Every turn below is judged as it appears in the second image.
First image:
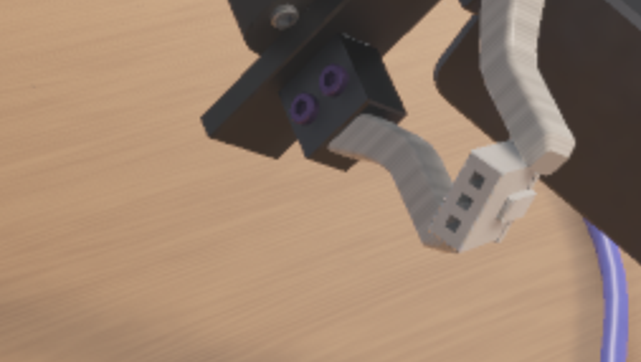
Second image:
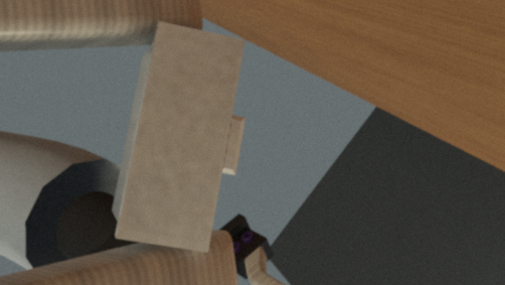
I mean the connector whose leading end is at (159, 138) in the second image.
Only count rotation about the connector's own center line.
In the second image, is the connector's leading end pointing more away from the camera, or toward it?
away

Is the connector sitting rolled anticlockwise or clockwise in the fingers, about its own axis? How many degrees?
18° clockwise

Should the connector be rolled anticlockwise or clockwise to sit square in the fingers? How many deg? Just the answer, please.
18° anticlockwise
